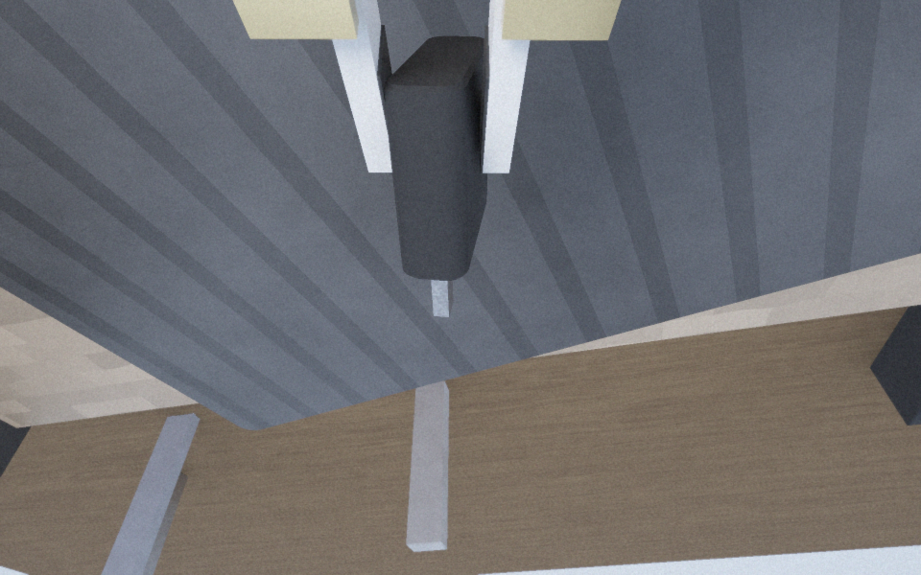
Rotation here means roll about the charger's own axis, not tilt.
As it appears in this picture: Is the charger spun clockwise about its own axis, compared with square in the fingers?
Yes
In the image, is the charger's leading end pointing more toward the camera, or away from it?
Away
